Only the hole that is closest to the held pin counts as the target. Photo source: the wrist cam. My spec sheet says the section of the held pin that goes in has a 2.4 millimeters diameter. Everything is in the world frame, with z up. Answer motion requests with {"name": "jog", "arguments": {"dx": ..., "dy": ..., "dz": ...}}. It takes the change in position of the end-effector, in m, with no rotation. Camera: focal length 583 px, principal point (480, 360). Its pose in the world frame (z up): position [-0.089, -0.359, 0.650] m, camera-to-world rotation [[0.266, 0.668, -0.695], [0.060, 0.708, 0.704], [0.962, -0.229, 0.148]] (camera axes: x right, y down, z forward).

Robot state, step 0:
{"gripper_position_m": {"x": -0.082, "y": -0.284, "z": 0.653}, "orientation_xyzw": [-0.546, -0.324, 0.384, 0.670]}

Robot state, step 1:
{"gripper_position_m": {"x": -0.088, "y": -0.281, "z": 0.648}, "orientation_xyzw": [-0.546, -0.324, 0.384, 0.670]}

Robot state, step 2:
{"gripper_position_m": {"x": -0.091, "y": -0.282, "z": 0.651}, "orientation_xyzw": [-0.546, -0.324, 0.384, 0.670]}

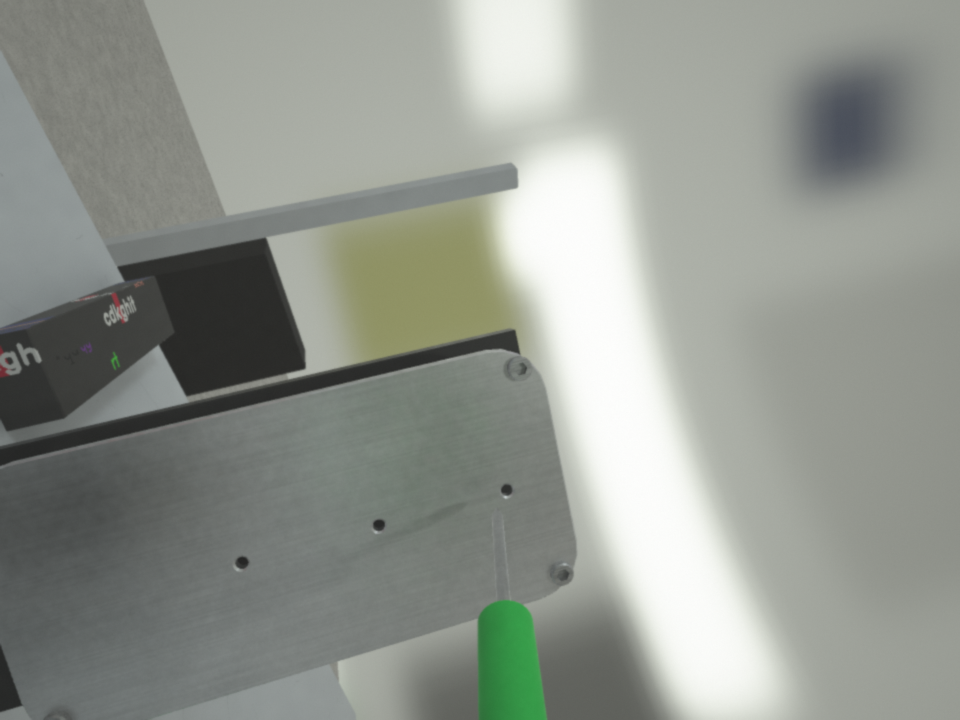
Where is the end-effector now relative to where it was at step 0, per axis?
{"x": -0.009, "y": 0.002, "z": -0.002}

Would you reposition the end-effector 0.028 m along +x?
{"name": "jog", "arguments": {"dx": 0.028, "dy": 0.000, "dz": 0.000}}

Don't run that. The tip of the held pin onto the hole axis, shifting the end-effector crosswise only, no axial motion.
{"name": "jog", "arguments": {"dx": 0.000, "dy": 0.000, "dz": 0.004}}
